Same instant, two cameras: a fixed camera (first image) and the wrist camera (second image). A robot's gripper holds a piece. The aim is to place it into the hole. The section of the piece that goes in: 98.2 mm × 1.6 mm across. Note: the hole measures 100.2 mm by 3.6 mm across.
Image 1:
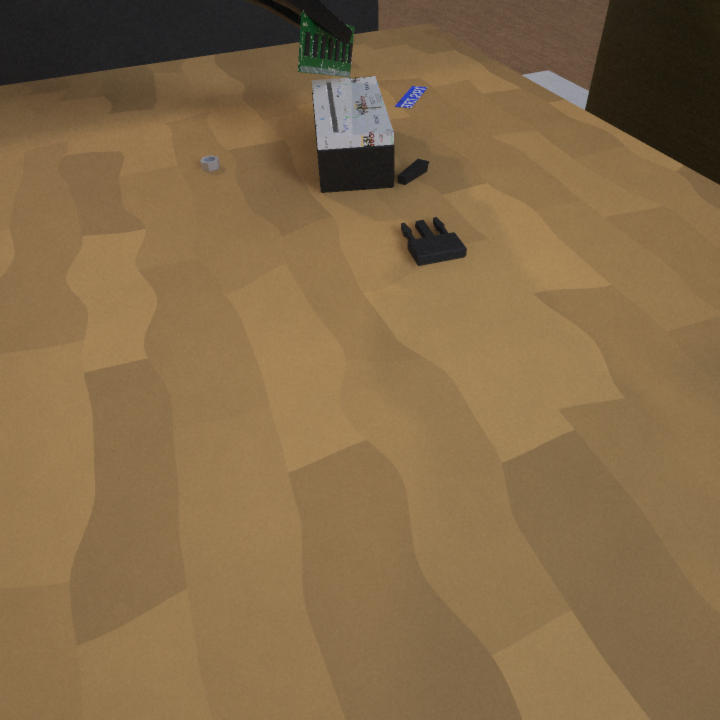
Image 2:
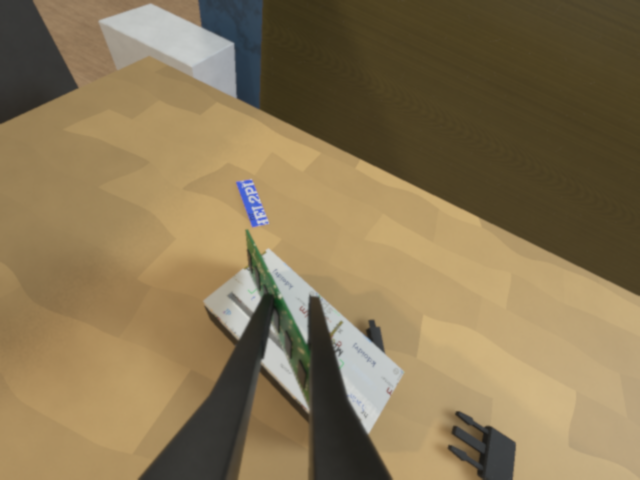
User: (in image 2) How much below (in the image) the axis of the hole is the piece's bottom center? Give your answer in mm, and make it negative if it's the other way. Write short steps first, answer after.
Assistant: Bottom at [280, 339], hole at [290, 353]
Gap along the axis ≈ 18.7 mm
Pushed straight in, it lands at [277, 347]
Its miss has a component of 6.3 px toward the top of the picture
Scale that way ≈ 1.89 px/mm
Offset = 6.3 / 1.89 = 3.3 mm
Final answer: -3.3
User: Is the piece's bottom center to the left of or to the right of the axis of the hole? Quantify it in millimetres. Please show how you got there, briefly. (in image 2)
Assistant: Bottom at [280, 339], hole at [290, 353]
Gap along the axis ≈ 18.7 mm
Pushed straight in, it lands at [277, 347]
Its miss has a component of 13.5 px to the left
Scale that way ≈ 1.78 px/mm
Offset = 13.5 / 1.78 = 7.6 mm
Final answer: 7.6 mm left
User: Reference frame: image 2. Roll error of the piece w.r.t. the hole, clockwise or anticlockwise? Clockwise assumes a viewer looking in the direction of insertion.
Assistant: clockwise
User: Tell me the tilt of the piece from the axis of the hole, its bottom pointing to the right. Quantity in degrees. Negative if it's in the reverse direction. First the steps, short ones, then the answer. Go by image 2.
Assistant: Bottom at [280, 339]
30 mm back along its center line: [280, 302]
If it were straight, that would be at [286, 323]
The difference has a component of 7.6 px to the left
At about 2.35 px/mm, that's 7.6 / 2.35 = 3.2 mm
Its rear end leans asin(3.2 / 30) = 6° that way, so its bottom points to the right
Final answer: 6
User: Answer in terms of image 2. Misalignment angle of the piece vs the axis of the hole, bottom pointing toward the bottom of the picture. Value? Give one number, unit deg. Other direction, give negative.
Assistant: 18
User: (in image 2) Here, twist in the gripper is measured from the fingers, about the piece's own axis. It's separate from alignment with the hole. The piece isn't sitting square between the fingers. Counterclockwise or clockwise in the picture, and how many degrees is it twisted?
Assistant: Counterclockwise, 27°
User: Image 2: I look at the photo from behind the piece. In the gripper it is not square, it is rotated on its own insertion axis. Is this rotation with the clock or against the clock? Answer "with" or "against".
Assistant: against
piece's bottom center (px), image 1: [326, 74]
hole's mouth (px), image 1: [331, 105]
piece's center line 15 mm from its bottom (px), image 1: [328, 51]
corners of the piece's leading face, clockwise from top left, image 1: [299, 72], [346, 77], [348, 77], [301, 72]
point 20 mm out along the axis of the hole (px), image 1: [330, 76]
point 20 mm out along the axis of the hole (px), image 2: [294, 346]
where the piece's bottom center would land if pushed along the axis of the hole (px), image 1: [328, 101]
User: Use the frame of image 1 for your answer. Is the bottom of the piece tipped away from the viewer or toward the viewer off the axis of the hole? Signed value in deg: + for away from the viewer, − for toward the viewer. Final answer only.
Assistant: -17
